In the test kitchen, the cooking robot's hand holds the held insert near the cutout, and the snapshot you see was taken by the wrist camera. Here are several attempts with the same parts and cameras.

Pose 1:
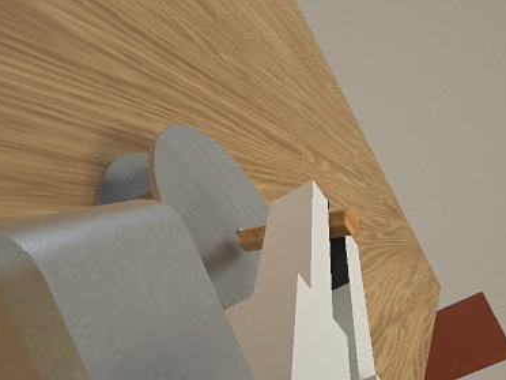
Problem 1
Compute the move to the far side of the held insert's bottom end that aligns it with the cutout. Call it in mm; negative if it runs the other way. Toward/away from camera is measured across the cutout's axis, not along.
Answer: 3.9

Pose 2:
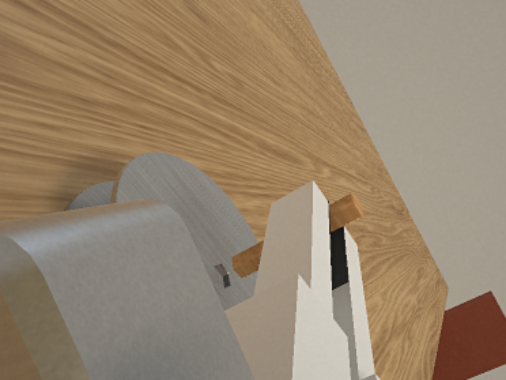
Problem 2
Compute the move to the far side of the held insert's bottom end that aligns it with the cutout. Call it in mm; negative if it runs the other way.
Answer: 0.0

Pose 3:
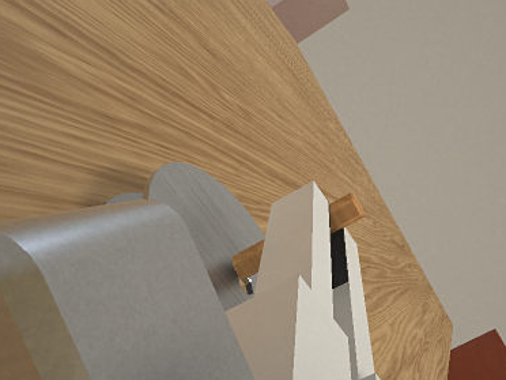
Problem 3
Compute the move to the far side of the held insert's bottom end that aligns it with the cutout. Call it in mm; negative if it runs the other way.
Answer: 2.5

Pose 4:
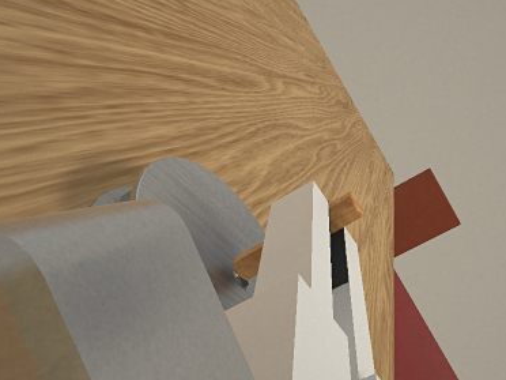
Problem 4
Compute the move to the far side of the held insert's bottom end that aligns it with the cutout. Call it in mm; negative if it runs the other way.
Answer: 2.9

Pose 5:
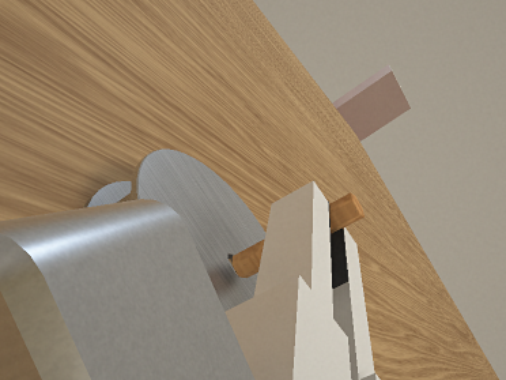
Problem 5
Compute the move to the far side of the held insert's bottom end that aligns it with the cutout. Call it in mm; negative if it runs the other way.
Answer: 5.0

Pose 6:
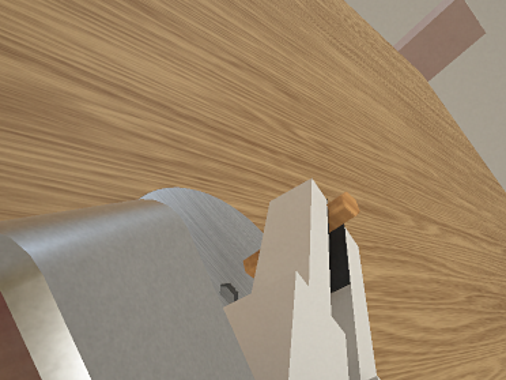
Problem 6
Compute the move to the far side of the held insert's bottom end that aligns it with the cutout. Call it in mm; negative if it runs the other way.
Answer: 1.3

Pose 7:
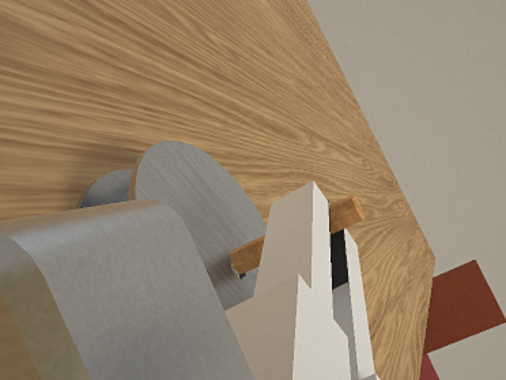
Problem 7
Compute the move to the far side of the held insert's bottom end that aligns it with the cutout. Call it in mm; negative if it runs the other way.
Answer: 0.4

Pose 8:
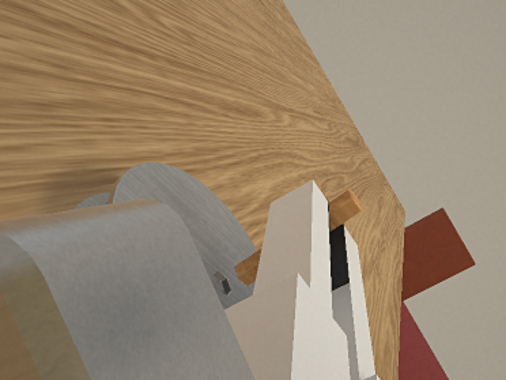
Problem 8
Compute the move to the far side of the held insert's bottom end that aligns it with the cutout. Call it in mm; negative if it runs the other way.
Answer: 1.3
